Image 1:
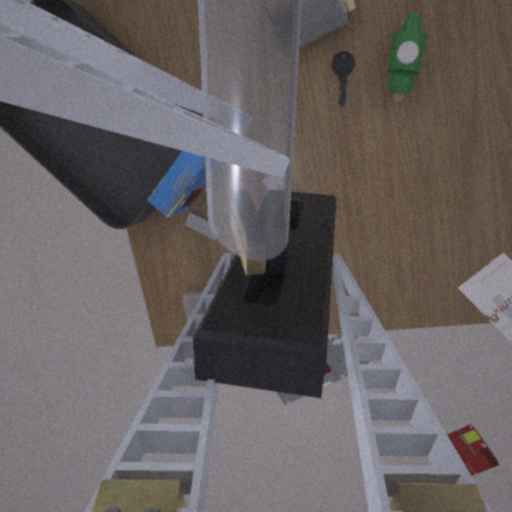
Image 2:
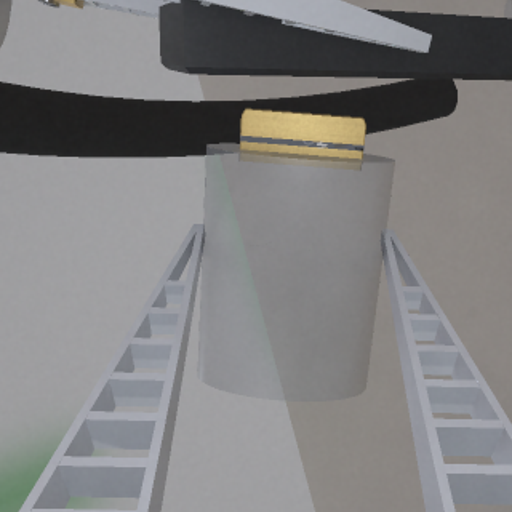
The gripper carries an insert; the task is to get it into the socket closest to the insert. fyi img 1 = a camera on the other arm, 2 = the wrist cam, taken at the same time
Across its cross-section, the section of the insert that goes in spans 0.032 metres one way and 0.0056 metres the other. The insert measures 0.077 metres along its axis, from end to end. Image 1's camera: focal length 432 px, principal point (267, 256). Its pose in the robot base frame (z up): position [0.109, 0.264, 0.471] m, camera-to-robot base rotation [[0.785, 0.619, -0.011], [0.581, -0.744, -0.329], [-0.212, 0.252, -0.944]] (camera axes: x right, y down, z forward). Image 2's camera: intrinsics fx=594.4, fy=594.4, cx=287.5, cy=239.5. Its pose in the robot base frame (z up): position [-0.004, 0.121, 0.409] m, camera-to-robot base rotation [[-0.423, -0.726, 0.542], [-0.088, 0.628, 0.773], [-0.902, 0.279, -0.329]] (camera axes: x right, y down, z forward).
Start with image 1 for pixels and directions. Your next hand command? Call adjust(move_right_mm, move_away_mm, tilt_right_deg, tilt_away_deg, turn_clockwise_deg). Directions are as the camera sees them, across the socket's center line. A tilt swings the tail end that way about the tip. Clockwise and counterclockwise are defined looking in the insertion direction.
adjust(7.4, 2.1, 1, 3, 21)
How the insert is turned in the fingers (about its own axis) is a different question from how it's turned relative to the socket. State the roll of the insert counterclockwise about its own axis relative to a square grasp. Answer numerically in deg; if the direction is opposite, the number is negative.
+1
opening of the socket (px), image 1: (269, 272)
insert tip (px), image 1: (246, 248)
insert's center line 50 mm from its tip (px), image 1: (246, 75)
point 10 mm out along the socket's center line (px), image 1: (270, 244)
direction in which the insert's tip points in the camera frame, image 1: [-0.03, 0.87, 0.50]
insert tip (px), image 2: (304, 113)
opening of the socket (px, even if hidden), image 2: (307, 74)
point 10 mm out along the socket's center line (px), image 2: (305, 113)
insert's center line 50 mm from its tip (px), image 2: (289, 294)
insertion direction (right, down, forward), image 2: [0.03, -0.95, -0.30]
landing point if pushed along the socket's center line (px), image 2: (305, 75)
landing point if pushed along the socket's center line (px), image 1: (246, 275)
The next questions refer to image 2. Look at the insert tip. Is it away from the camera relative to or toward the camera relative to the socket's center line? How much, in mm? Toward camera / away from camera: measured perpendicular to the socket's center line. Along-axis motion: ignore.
toward, 8 mm
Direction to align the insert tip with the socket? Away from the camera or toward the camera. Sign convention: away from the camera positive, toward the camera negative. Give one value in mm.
+8
